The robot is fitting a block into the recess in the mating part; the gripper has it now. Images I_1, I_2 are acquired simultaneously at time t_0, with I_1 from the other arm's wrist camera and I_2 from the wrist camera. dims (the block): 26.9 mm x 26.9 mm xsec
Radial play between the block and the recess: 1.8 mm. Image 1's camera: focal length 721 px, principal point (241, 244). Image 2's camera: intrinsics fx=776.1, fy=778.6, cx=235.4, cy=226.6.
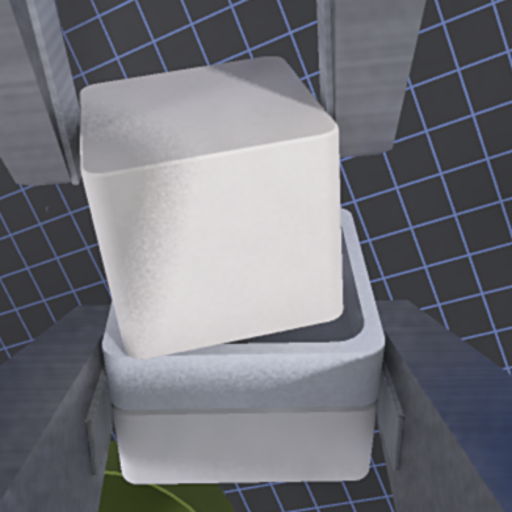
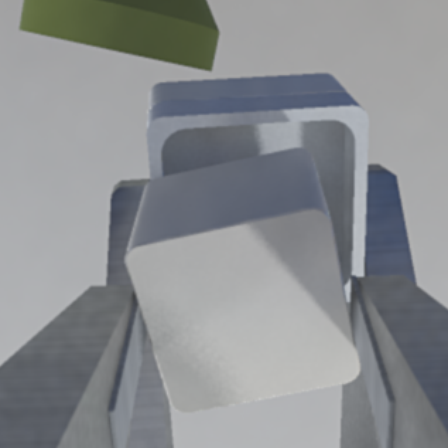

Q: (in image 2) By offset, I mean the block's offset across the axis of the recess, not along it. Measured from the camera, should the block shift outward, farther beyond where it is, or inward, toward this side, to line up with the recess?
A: Inward
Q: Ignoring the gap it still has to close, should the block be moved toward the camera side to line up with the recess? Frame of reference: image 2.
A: Yes
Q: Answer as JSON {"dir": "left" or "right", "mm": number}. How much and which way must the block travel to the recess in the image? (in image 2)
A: {"dir": "right", "mm": 4}
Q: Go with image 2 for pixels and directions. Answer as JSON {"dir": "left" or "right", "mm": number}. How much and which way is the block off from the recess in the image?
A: {"dir": "left", "mm": 4}
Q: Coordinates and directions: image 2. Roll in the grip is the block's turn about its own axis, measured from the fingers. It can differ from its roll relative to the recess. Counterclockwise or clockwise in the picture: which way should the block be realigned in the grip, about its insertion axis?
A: clockwise
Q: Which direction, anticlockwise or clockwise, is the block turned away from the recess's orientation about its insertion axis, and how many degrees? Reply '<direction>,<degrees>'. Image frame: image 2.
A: anticlockwise,11
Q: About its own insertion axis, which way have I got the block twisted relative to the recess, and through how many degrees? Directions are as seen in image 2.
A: Counterclockwise, through 11 degrees.
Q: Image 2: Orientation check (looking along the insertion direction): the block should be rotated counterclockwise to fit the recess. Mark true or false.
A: False
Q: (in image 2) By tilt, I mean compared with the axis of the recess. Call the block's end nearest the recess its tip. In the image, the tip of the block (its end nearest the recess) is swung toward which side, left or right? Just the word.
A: right
